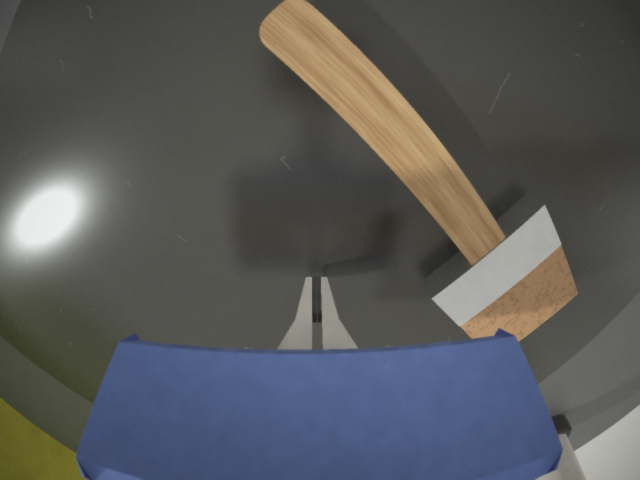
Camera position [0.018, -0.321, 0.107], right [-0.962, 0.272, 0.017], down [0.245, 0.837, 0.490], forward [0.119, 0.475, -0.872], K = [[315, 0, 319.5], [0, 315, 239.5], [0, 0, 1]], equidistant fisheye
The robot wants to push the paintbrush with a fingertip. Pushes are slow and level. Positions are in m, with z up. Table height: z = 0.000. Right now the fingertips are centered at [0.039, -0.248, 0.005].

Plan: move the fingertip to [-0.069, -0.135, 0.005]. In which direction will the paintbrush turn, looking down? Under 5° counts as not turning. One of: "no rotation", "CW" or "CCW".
no rotation

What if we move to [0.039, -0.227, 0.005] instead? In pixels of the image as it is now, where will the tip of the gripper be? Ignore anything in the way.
[329, 317]
